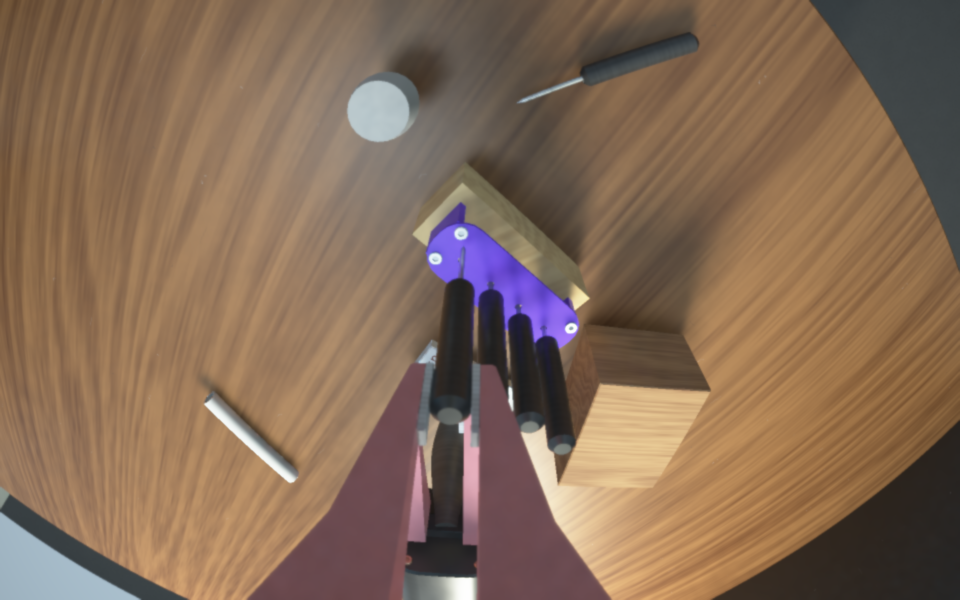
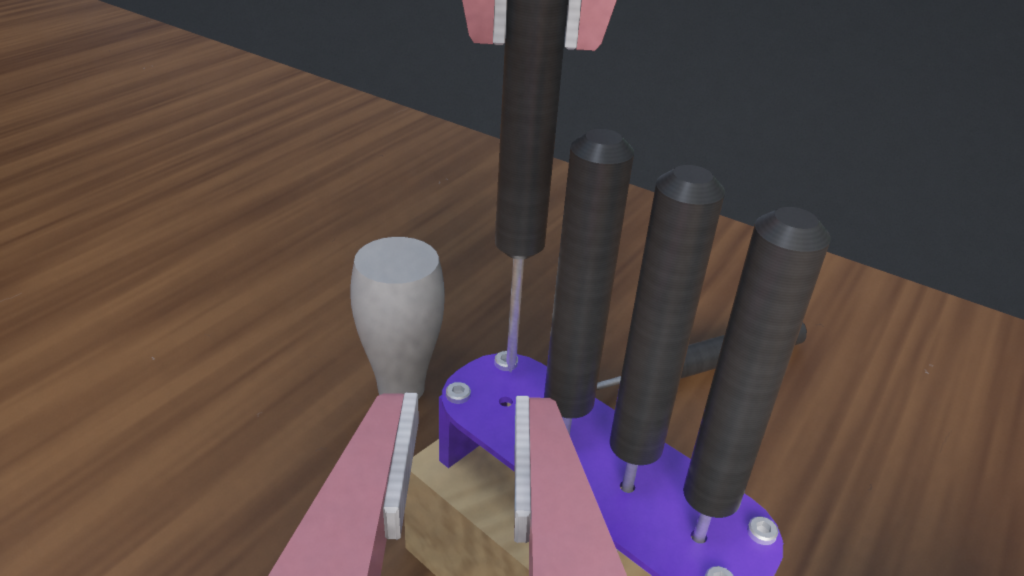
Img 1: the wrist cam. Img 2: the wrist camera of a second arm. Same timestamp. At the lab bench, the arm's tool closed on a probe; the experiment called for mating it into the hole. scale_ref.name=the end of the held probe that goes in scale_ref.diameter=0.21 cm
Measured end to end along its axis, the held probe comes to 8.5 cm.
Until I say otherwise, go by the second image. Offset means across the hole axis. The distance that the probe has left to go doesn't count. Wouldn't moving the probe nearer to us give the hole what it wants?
Yes
